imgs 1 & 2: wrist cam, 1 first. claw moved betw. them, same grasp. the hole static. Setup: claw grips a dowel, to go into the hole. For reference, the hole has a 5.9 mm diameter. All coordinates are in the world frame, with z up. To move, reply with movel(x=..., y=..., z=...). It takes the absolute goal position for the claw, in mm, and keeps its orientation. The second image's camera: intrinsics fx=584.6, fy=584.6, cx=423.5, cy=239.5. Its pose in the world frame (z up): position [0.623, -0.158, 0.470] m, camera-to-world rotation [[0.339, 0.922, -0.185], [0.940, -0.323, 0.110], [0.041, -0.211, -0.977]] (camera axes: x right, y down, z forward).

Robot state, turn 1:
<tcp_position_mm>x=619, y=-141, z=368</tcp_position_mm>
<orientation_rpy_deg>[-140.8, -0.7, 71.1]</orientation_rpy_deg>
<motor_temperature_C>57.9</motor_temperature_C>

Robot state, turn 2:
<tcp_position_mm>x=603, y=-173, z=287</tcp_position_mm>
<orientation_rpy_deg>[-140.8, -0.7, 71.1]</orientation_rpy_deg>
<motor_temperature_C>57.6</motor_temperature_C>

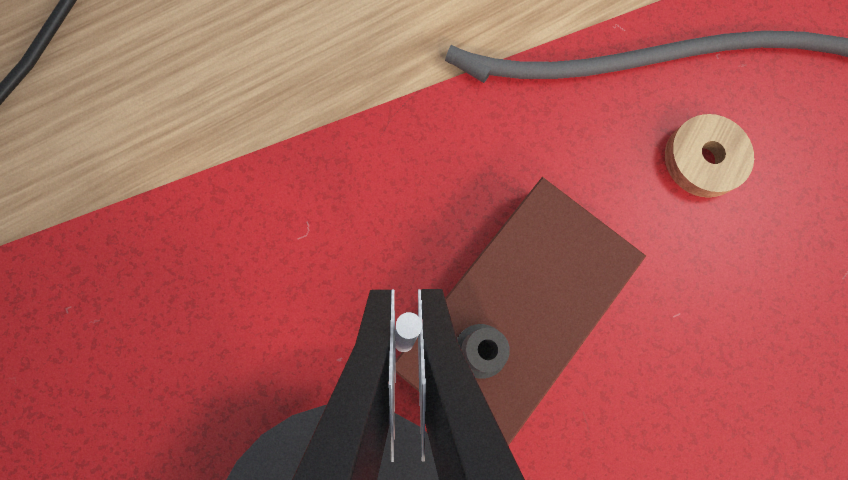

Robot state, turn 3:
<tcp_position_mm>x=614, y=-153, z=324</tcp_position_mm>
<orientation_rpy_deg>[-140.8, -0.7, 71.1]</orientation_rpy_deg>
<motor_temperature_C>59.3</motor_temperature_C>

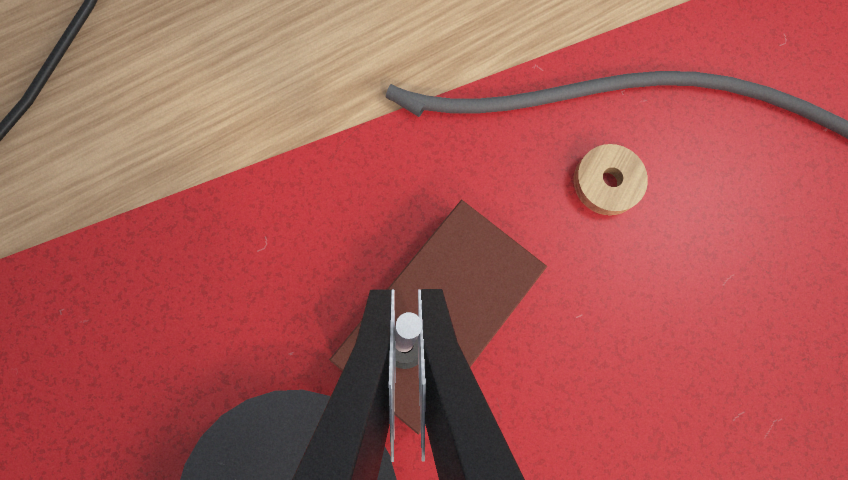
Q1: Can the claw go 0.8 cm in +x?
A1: movel(x=622, y=-153, z=324)
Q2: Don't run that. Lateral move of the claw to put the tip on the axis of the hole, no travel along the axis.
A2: movel(x=613, y=-152, z=324)
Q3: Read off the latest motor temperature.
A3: 59.3 C
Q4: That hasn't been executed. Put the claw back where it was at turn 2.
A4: movel(x=603, y=-173, z=287)
